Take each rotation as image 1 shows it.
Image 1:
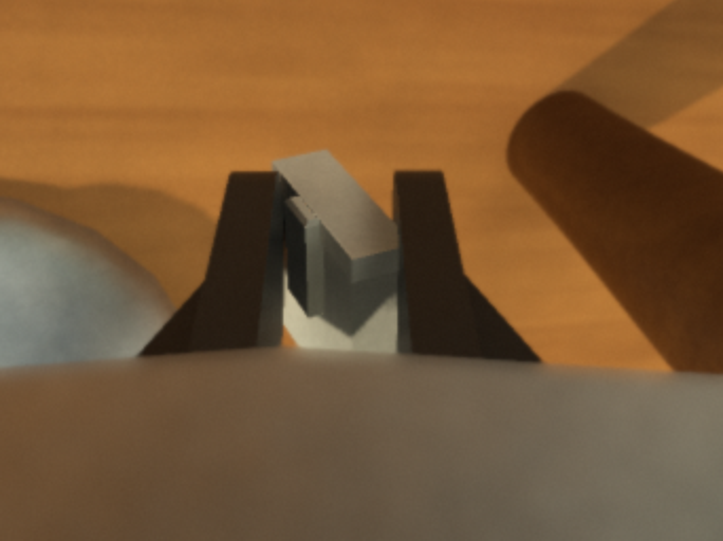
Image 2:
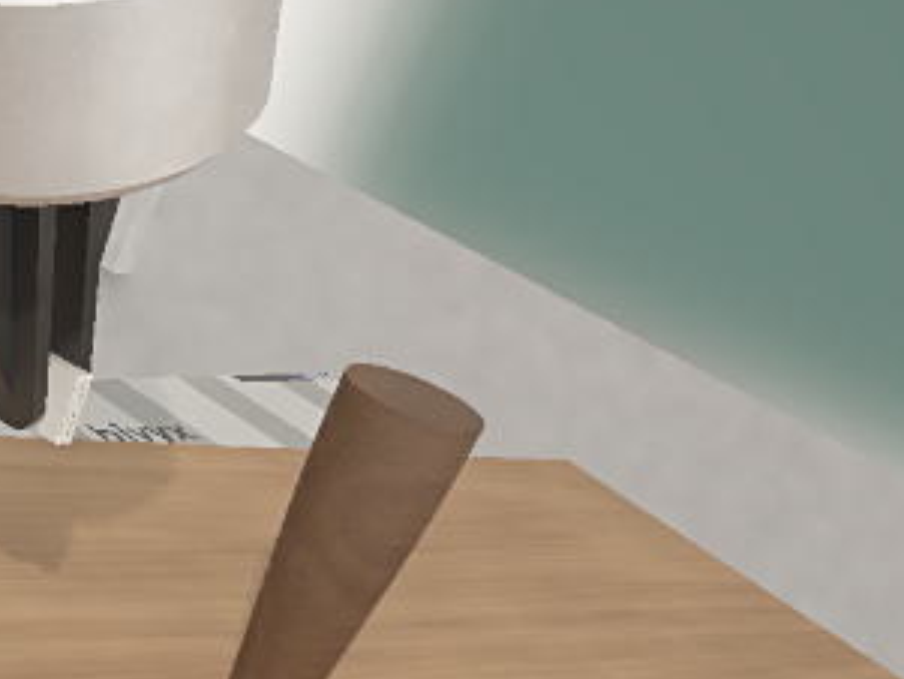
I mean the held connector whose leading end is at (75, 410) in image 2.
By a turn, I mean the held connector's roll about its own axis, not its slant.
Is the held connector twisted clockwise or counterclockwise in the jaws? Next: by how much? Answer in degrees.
Counterclockwise, 24°
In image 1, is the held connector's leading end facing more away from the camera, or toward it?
Away
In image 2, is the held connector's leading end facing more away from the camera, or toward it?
Toward
